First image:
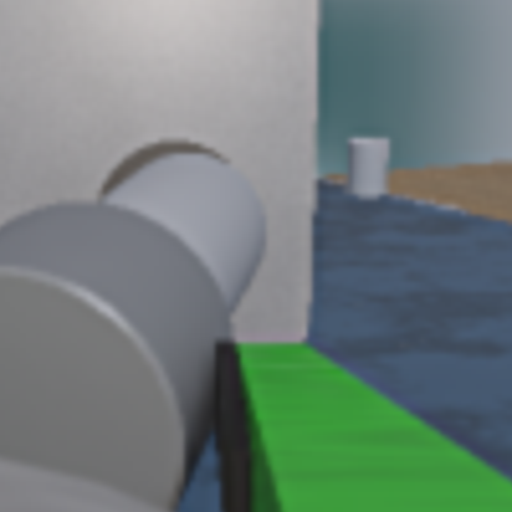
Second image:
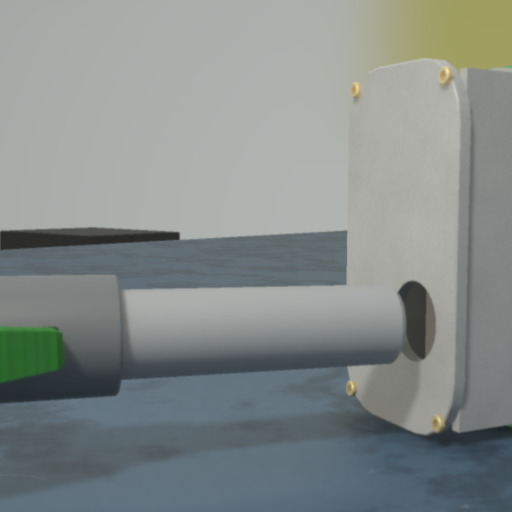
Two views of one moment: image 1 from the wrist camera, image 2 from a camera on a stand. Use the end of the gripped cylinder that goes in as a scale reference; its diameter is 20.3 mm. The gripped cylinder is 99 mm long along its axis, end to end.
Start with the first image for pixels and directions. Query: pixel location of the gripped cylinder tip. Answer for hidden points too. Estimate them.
(190, 229)

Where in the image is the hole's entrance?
(174, 220)

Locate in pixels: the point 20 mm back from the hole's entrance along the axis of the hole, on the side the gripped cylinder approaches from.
(174, 247)

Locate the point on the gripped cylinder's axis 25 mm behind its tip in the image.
(160, 264)

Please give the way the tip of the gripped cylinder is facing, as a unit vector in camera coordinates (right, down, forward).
[0.16, -0.27, 0.95]

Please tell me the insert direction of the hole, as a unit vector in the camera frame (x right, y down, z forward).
[0.01, -0.28, 0.96]

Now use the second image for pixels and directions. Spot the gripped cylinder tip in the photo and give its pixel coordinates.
(393, 323)

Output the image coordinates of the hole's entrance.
(413, 321)

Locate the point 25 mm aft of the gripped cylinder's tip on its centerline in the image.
(298, 327)

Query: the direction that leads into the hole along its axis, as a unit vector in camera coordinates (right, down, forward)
[0.83, -0.02, 0.55]

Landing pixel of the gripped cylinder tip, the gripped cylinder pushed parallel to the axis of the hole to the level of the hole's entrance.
(418, 321)

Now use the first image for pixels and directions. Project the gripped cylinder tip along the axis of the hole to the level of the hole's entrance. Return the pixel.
(190, 219)
